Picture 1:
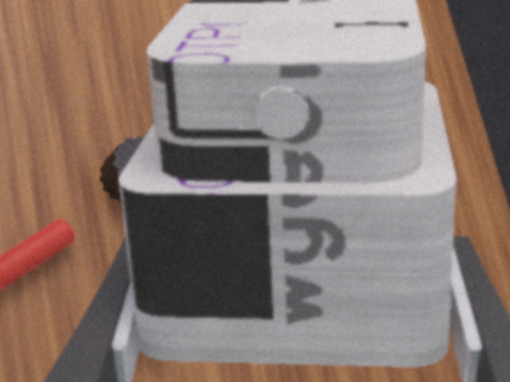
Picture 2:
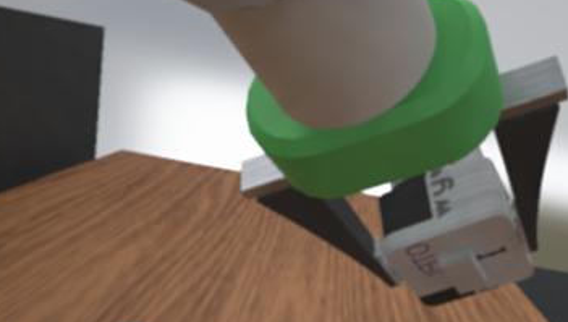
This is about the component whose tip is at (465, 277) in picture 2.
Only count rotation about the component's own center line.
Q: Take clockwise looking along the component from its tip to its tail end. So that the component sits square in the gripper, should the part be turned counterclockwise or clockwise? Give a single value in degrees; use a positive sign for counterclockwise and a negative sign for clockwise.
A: -4
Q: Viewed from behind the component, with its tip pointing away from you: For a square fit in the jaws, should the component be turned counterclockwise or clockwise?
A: counterclockwise
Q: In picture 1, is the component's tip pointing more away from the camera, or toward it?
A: away
